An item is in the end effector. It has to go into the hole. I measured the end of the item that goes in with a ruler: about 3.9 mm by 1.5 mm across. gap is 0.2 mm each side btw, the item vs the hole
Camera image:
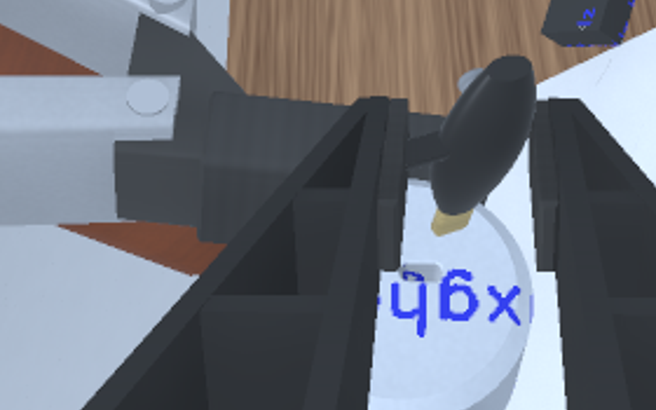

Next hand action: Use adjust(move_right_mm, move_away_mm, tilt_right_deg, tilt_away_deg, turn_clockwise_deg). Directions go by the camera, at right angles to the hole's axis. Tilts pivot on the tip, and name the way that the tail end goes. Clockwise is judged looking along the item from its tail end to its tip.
adjust(-2.2, -1.3, -7, -2, 25)
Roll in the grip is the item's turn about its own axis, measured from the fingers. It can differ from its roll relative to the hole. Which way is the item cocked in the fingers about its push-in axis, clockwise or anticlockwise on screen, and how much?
anticlockwise, 26°
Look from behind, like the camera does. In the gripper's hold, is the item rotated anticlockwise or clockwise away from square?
It's rotated anticlockwise by 26 degrees.
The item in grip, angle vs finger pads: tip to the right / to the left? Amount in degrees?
11° left
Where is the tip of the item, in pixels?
(448, 227)
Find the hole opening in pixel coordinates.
(421, 271)
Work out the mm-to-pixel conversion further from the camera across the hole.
8.9
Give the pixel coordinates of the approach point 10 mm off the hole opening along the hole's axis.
(425, 225)
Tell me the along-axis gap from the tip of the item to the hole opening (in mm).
7.7
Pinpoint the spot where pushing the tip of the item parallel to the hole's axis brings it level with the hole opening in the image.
(444, 262)
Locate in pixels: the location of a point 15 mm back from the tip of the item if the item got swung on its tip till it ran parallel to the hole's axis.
(458, 148)
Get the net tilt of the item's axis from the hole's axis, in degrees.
8
